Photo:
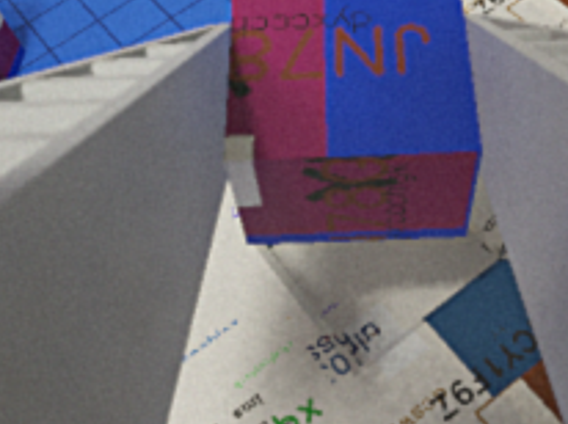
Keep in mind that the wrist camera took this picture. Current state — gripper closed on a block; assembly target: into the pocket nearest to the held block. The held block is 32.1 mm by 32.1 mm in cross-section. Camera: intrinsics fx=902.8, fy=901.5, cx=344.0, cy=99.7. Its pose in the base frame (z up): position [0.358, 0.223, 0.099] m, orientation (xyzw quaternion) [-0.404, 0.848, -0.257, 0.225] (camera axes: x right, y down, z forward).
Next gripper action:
Swing the block's tail end 7 degrees left and 7 degrees to the far side, pivoting on its lower end. Roll it 34 degrees counterclockwise, as seen from its tail end. Shift the block 1.4 mm to the far side. Then slide it straight in.

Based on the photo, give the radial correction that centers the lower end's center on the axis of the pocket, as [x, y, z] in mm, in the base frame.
[1.4, -0.2, 0.0]

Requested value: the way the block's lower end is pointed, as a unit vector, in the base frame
[0.15, 0.07, -0.99]

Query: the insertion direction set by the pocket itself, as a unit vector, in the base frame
[0.00, 0.00, -1.00]

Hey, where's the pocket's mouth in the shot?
(377, 240)

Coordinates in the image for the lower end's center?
(352, 147)

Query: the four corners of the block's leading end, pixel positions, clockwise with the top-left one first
(252, 68), (445, 61), (466, 237), (246, 245)

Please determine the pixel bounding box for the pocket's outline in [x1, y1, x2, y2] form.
[257, 138, 505, 361]

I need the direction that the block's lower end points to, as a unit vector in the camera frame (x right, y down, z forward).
[0.03, 0.56, 0.83]

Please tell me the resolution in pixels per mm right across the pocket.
5.5

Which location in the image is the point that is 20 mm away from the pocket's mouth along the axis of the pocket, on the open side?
(360, 180)

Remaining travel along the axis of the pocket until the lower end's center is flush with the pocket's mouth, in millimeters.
31.1 mm

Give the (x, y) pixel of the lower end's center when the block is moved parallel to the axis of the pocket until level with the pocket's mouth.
(381, 246)
